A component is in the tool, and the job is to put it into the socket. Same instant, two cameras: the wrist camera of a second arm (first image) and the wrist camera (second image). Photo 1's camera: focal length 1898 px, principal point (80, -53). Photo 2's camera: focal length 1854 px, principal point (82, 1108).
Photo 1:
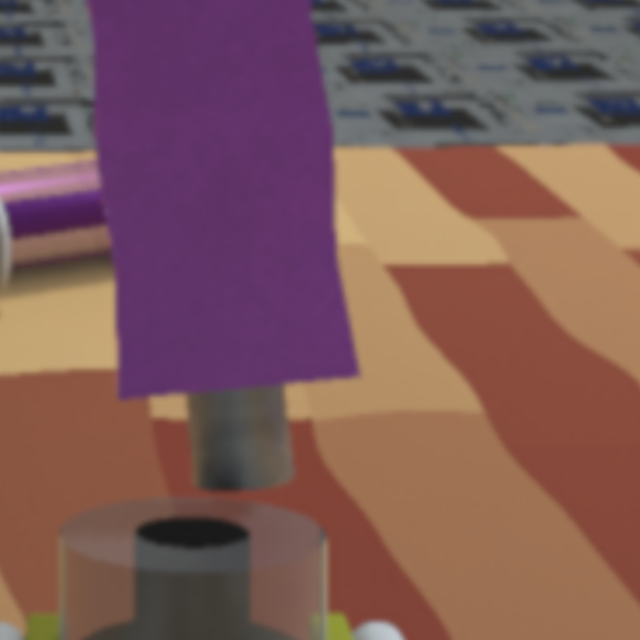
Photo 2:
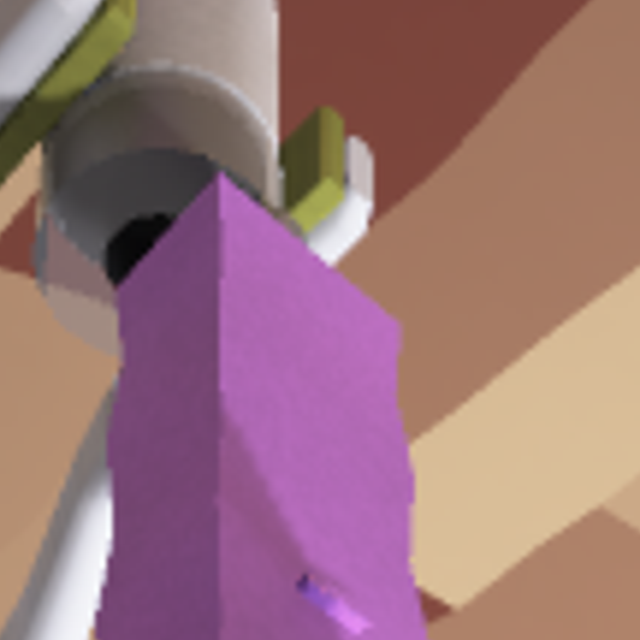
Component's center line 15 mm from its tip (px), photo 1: (221, 256)
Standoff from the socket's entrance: 1.6 mm
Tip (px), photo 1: (244, 483)
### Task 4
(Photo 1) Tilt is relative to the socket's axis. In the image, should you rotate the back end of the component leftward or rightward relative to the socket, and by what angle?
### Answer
Rightward, 5.7°
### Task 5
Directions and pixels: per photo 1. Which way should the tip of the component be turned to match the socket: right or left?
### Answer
Left
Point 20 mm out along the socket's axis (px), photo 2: (150, 476)
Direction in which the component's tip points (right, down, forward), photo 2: [0.04, -0.82, 0.58]
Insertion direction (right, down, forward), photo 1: [0.00, 1.00, -0.02]
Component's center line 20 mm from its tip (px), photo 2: (260, 432)
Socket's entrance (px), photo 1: (192, 532)
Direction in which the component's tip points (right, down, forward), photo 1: [0.09, 0.99, -0.13]
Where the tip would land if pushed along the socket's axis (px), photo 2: (257, 235)
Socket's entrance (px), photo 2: (157, 261)
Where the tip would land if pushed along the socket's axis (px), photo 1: (244, 507)
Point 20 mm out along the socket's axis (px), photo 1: (191, 216)
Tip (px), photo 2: (257, 250)
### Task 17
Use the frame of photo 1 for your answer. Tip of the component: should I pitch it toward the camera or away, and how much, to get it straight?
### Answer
Away, 5.8°
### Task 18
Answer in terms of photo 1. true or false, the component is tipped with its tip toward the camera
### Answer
true
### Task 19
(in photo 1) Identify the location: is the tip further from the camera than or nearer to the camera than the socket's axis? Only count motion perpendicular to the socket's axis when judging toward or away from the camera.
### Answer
Further
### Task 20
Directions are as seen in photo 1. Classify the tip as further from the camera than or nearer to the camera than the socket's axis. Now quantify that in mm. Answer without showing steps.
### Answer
Further, 6.1 mm
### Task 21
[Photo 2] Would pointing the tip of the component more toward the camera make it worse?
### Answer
No
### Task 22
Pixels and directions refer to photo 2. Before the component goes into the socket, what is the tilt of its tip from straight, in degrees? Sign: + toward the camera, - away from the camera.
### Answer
-8.1°
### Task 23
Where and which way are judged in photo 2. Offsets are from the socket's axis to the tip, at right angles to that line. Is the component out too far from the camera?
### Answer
No
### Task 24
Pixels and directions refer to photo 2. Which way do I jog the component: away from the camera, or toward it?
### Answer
away
